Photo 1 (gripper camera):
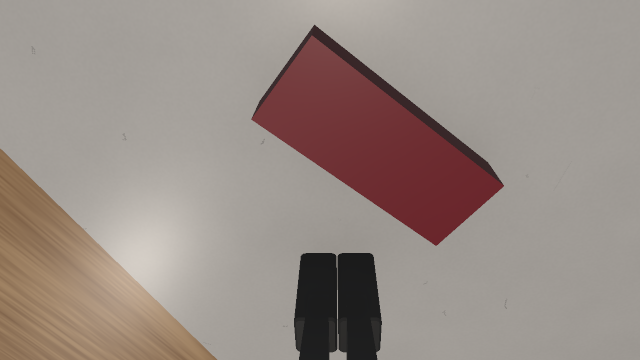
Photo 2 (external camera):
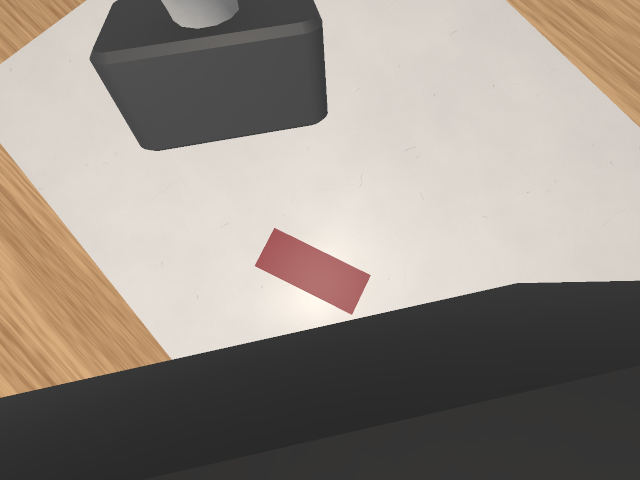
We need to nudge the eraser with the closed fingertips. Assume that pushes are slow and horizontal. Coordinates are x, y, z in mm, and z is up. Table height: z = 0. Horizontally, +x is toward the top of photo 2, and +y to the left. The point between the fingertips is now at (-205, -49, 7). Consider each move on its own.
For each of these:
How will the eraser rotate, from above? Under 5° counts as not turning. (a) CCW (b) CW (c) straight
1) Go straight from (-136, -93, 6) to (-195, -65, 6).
b
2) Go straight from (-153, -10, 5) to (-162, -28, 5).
c
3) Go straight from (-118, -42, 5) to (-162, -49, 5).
a
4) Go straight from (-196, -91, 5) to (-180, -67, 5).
c
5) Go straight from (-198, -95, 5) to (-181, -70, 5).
c
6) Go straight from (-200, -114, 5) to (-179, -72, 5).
c
